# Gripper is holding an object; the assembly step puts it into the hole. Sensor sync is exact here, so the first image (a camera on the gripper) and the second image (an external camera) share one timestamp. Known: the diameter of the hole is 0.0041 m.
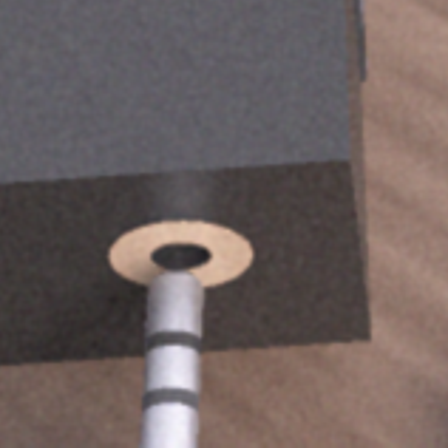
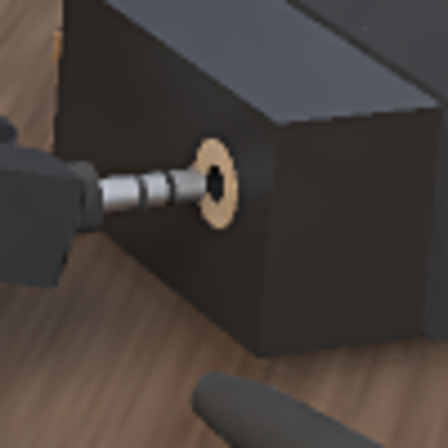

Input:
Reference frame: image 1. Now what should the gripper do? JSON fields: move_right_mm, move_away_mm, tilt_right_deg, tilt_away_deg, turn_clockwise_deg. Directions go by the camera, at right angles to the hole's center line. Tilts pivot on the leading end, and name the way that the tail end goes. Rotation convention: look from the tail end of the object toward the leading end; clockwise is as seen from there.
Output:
{"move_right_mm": 0.3, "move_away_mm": -0.1, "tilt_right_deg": 0, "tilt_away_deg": 0, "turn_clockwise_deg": 0}
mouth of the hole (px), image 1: (181, 255)
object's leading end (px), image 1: (176, 277)
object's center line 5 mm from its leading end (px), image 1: (172, 354)
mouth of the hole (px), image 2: (215, 183)
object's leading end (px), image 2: (202, 184)
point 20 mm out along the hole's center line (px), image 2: (50, 202)
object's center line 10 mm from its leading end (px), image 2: (120, 193)
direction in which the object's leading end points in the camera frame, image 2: [0.89, 0.00, 0.45]
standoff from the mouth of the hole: 1.4 mm
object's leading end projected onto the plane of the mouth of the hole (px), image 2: (214, 182)
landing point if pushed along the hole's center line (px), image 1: (177, 256)
